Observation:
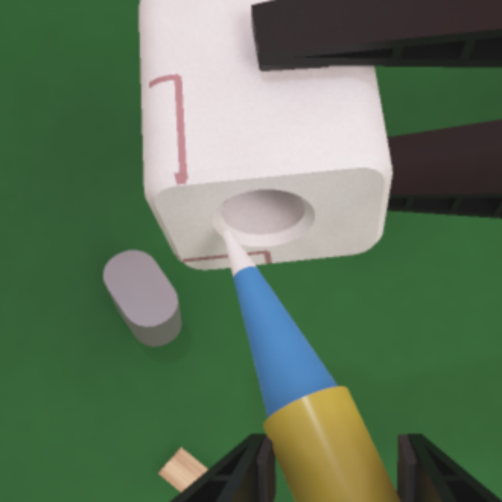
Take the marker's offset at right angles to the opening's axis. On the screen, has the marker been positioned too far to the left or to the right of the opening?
It has been positioned too far to the left.

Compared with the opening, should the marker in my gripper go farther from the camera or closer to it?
It should go farther from the camera.

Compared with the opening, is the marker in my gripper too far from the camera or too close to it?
It's too close to the camera.

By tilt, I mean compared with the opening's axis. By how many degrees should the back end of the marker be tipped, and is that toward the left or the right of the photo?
17°, toward the left.
